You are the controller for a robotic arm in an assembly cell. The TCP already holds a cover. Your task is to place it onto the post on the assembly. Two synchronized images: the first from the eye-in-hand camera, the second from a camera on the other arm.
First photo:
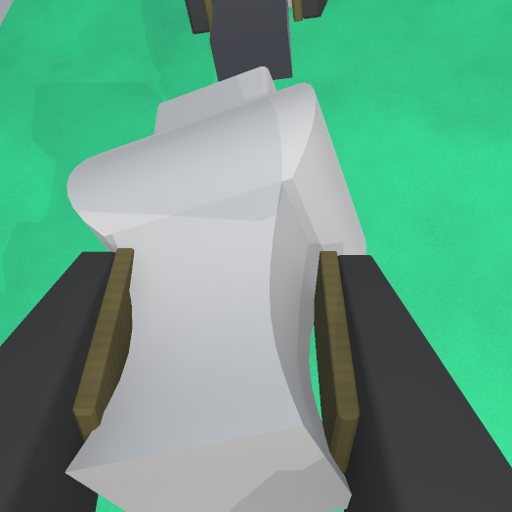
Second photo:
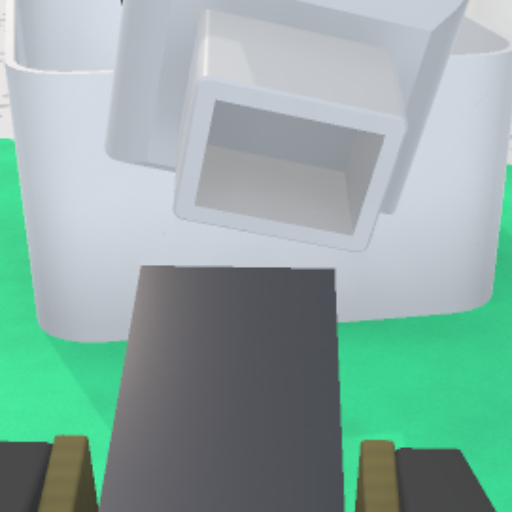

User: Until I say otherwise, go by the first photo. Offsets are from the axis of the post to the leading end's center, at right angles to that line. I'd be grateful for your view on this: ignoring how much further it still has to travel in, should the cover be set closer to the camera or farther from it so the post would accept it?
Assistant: farther

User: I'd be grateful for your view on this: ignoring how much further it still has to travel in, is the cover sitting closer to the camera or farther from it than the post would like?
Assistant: closer

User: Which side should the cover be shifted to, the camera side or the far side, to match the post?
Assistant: The far side, 0.7 mm.

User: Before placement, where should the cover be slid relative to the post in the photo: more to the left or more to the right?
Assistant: It should be slid more to the right.

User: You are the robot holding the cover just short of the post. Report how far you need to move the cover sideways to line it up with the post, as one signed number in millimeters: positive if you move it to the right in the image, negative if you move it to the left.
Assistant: +4.3 mm

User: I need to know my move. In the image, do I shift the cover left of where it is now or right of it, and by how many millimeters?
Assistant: Right of it, 4.3 mm

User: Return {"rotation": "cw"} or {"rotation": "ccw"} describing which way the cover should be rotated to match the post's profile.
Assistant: {"rotation": "cw"}

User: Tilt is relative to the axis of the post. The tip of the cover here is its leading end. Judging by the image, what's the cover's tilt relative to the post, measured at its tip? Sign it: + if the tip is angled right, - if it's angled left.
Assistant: -2°

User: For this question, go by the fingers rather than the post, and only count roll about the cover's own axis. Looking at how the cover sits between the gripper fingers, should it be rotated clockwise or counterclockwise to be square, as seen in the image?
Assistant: Clockwise

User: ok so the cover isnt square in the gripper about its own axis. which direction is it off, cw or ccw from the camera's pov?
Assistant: ccw
